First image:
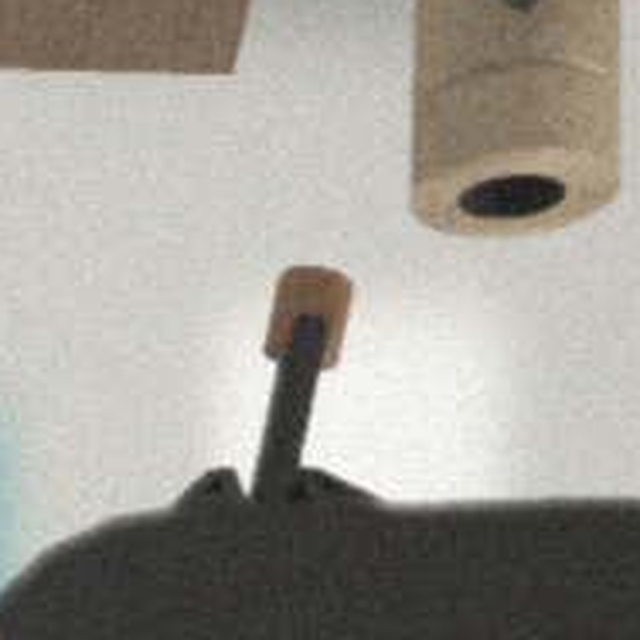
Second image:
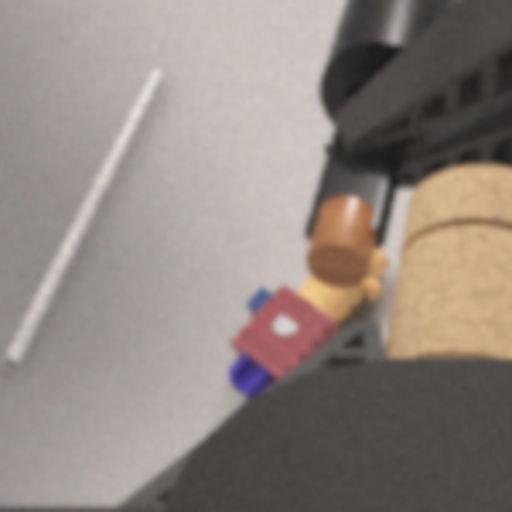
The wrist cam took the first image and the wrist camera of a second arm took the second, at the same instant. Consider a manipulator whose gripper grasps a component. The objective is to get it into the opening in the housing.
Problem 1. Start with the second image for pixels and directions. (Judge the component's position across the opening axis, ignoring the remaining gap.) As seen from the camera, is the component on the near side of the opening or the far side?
far
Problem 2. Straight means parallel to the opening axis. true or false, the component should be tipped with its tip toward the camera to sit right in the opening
false
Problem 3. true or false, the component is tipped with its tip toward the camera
true
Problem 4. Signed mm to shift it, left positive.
-17 mm
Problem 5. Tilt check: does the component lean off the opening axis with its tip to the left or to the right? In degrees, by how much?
2° left
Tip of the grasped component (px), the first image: (316, 281)
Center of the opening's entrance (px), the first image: (511, 198)
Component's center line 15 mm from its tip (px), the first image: (288, 411)
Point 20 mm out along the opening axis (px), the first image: (507, 414)
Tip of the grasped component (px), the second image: (337, 267)
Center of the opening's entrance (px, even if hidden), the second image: (485, 218)
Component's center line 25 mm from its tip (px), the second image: (368, 146)
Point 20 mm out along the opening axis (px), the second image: (499, 88)
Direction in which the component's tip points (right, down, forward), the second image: [-0.19, 0.77, -0.60]
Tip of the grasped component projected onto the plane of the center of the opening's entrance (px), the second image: (335, 276)
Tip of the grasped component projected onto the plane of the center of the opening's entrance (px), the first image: (317, 268)
